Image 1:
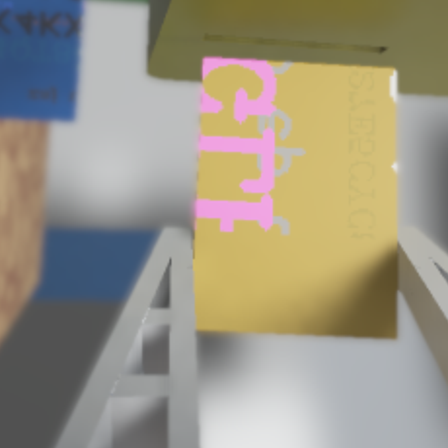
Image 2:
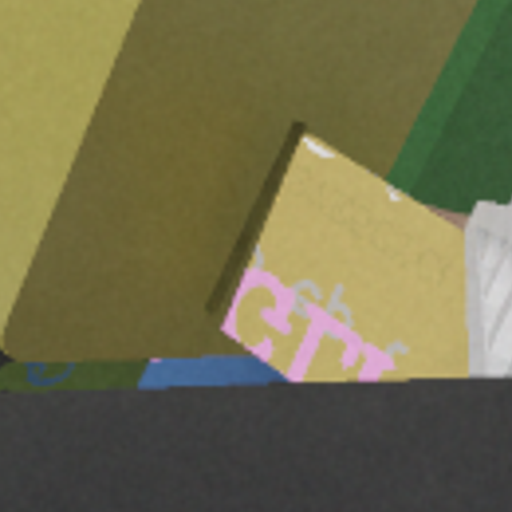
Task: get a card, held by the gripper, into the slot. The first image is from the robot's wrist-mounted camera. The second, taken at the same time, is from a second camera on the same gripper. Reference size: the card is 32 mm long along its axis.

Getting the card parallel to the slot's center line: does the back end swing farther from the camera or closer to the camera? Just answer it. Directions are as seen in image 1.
closer
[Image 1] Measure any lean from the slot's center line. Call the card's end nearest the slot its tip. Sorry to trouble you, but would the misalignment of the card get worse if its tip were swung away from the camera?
No
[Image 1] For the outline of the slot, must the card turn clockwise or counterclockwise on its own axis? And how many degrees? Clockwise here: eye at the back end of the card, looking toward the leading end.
clockwise, 8 degrees
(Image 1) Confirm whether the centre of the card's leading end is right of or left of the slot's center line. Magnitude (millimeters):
0 mm
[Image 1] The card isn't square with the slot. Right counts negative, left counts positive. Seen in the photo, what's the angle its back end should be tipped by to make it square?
-3°
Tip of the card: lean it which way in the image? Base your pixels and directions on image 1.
Left
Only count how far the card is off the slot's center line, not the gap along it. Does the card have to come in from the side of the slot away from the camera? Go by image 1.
No
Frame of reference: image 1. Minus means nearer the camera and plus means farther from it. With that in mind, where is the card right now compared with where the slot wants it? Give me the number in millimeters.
-1 mm
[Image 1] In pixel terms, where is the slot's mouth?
(296, 44)
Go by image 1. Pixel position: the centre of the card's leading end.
(298, 63)
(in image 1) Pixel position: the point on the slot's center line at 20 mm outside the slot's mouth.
(301, 202)
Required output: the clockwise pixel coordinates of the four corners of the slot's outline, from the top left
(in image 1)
(204, 34), (389, 47), (381, 53), (201, 40)
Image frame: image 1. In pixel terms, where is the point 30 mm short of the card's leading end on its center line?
(293, 315)
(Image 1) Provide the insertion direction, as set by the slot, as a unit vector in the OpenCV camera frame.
[0.02, -0.95, 0.30]
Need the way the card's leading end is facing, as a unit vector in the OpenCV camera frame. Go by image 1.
[0.05, -0.98, 0.20]
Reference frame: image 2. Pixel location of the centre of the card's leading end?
(265, 235)
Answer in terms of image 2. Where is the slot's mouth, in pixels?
(253, 222)
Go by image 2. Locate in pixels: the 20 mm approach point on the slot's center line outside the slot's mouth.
(387, 315)
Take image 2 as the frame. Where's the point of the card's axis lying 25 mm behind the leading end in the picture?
(449, 361)
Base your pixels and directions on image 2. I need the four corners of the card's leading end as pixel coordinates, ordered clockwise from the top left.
(301, 135), (312, 135), (232, 325), (221, 328)
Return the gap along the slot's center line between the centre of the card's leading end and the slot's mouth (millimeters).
3 mm
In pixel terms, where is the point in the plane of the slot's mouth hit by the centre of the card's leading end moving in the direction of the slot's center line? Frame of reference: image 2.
(246, 222)
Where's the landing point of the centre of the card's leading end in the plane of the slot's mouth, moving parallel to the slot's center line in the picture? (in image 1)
(297, 41)
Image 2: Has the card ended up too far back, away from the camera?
No
